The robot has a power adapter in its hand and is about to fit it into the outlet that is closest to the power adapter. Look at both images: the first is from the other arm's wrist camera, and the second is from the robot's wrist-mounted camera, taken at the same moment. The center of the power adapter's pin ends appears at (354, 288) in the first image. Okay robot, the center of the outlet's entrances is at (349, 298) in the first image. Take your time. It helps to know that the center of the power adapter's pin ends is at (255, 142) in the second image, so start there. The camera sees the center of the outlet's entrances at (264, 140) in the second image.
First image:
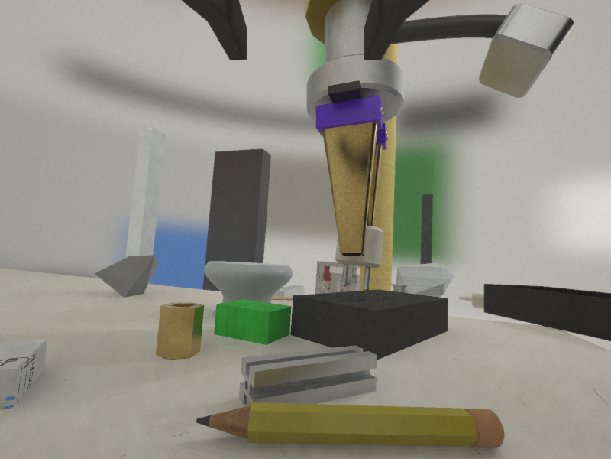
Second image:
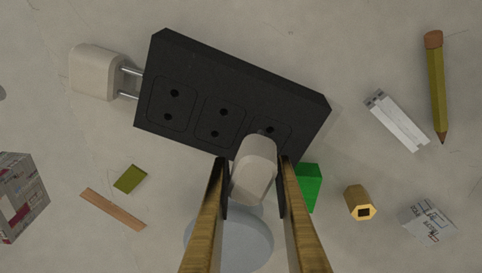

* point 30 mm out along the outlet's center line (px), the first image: (351, 257)
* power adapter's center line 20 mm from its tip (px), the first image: (357, 261)
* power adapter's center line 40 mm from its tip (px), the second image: (251, 177)
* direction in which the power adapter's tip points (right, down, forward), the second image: [0.08, -0.47, 0.88]
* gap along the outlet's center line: 7.0 mm
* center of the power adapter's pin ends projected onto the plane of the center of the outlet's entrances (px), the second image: (255, 137)
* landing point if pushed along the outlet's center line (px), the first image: (354, 297)
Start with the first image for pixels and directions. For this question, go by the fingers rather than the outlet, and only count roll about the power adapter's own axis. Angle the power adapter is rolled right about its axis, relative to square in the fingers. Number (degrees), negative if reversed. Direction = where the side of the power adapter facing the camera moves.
-23
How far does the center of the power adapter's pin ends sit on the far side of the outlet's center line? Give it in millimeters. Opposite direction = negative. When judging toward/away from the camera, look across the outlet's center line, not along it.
6.0
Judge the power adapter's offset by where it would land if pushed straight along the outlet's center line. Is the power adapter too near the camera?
No
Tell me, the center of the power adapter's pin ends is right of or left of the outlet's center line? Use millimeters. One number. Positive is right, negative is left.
3.6
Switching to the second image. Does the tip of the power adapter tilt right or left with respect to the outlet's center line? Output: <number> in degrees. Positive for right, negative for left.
2
